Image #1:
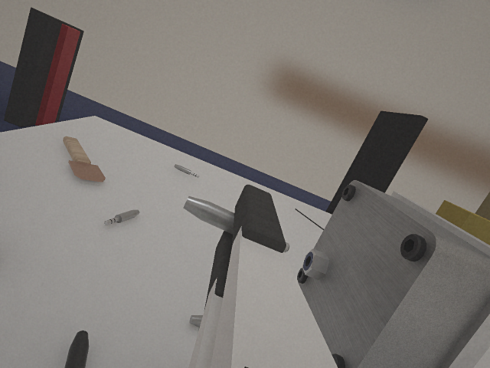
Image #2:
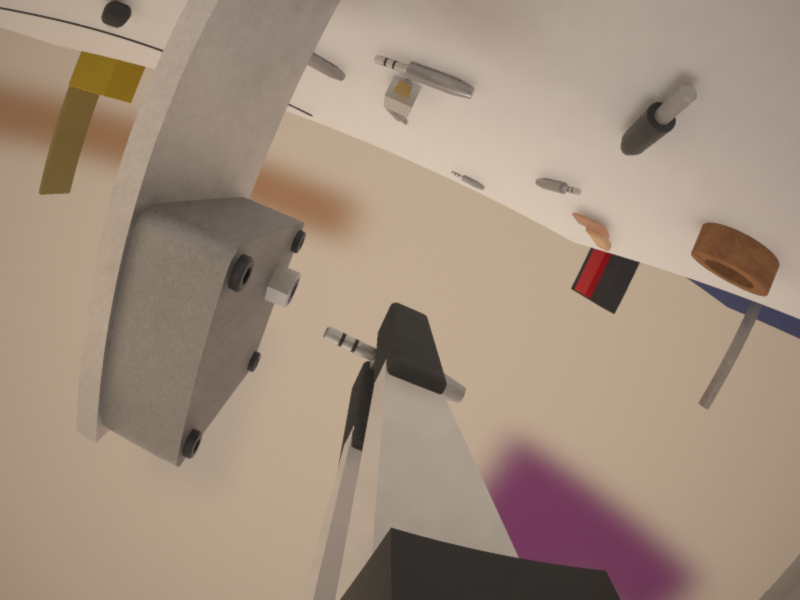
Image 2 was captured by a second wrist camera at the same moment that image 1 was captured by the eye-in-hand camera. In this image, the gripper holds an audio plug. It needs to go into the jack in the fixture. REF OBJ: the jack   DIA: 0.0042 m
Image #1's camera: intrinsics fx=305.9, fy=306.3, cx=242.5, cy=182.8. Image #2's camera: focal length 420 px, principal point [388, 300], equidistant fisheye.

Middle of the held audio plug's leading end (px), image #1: [287, 248]
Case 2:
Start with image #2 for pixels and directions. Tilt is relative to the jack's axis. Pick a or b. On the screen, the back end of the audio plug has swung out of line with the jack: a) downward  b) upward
a
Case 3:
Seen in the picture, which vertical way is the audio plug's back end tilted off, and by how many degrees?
Down, 3°
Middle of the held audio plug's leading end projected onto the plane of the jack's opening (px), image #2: [281, 312]
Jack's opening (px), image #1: [308, 261]
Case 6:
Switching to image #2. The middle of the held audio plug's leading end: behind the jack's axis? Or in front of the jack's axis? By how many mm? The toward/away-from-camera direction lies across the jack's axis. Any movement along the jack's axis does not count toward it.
In front, 5.0 mm
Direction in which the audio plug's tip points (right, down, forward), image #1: [0.89, 0.43, 0.13]
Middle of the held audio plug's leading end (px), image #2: [325, 331]
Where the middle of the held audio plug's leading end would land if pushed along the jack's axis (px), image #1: [317, 260]
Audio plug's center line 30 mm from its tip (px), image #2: [431, 381]
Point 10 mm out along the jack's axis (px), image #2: [328, 306]
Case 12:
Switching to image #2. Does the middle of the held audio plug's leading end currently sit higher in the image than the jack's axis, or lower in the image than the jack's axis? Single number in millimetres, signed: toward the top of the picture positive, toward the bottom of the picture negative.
-6.3
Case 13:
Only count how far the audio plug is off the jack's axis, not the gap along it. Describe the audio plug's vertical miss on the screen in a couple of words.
Too far down
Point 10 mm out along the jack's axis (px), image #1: [284, 251]
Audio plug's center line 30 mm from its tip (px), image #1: [210, 213]
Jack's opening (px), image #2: [293, 290]
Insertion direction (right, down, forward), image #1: [0.91, 0.39, 0.11]
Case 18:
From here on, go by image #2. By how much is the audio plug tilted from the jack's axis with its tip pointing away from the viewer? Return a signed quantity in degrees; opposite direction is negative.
0
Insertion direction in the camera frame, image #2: [-0.91, -0.40, -0.10]
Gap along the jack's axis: 11.9 mm
